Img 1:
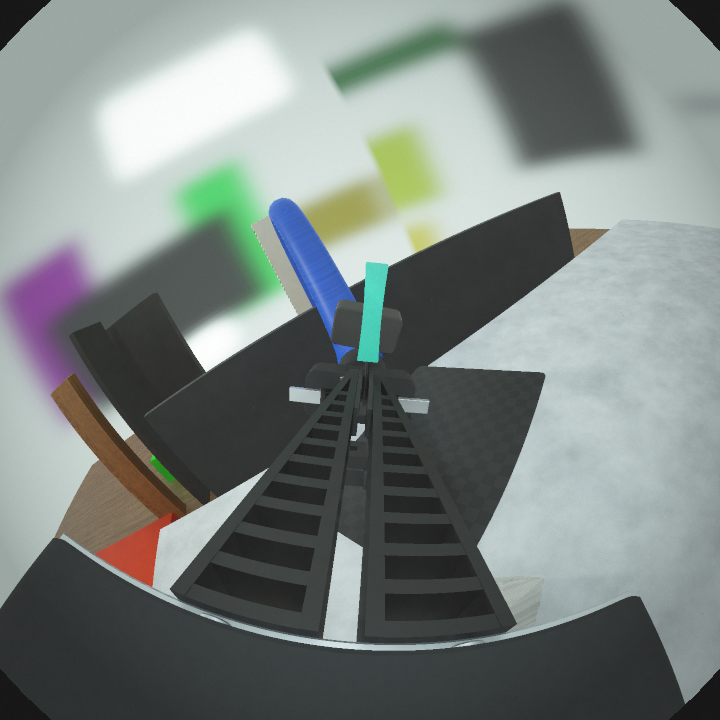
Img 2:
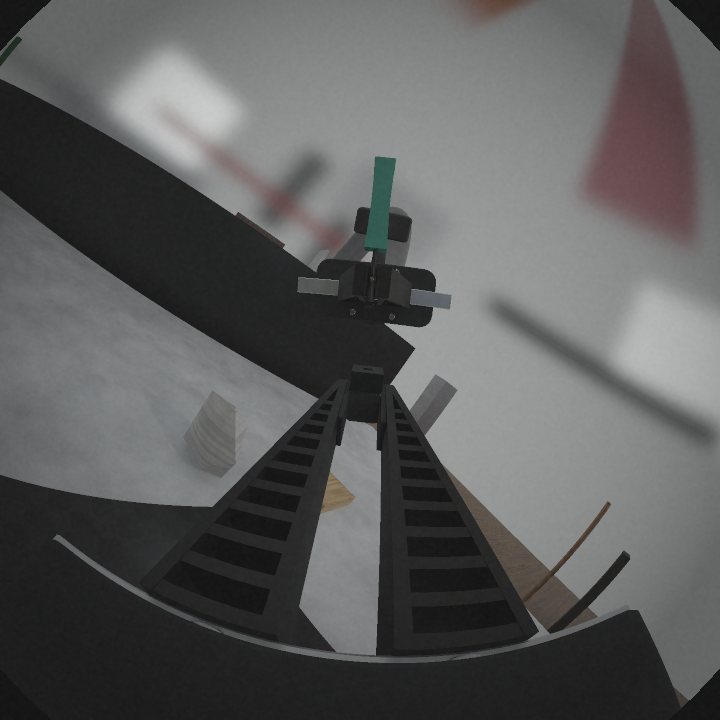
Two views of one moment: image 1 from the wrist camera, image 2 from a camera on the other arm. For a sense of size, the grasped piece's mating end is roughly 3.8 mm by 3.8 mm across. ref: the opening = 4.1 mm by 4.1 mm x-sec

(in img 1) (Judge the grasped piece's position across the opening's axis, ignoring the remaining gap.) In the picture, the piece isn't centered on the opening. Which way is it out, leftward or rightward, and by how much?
Rightward, 3 mm
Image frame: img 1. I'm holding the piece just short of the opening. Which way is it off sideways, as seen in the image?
Right.
